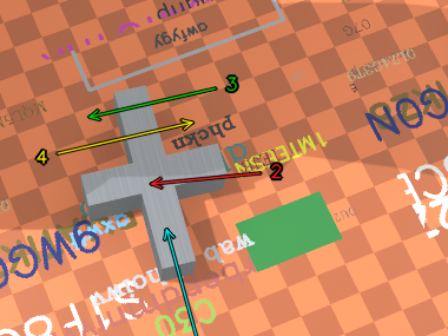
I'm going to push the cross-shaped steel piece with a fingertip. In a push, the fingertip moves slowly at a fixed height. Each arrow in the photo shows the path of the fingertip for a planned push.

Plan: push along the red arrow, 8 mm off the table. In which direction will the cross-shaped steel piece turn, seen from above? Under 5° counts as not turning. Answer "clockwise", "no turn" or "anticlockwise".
no turn
